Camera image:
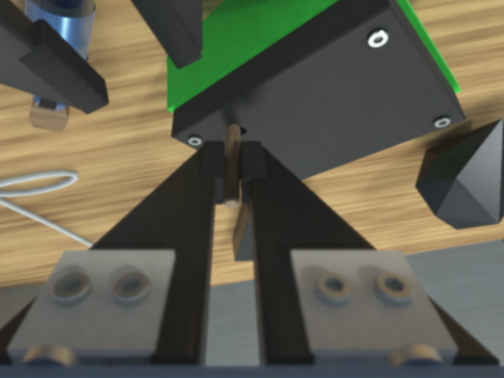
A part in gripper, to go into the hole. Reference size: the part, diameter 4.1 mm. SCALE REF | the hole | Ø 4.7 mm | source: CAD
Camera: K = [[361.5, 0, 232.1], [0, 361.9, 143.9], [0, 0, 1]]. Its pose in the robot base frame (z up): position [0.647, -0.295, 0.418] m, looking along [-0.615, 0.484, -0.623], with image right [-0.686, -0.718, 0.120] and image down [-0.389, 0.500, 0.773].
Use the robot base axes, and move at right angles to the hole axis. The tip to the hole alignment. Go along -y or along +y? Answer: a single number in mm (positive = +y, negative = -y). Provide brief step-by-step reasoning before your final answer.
Move right ≈ 1.8 mm, along [-0.68, -0.73, 0.12]
Move to the far side ≈ 2.5 mm, along [-0.74, 0.67, -0.11]
y: 1.8 × -0.73 + 2.5 × 0.67 = 0.4 mm
Final answer: 0.4
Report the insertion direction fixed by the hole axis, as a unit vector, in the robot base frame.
[0.00, -0.16, -0.99]
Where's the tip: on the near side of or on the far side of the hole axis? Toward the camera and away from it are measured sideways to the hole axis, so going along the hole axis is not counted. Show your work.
Tip at [233, 128], hole at [239, 131]
Gap along the axis ≈ 0.6 mm
Pushed straight in, it lands at [233, 126]
Its miss has a component of 4.7 px to the near side
Scale that way ≈ 1.86 px/mm
Offset = 4.7 / 1.86 = 2.5 mm
Final answer: Near side
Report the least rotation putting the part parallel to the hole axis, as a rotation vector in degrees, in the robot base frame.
[-12, -14, 2]
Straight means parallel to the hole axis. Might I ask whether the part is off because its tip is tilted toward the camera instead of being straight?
No
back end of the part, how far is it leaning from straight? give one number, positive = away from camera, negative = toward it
-18°
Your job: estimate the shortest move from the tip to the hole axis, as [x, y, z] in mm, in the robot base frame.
[-3.1, 0.3, -0.1]
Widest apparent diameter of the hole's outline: 15 px
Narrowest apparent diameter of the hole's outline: 8 px
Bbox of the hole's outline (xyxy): [231, 127, 246, 135]
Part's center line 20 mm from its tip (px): [232, 174]
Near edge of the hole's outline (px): [239, 127]
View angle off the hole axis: 56°
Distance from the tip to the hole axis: 3.1 mm
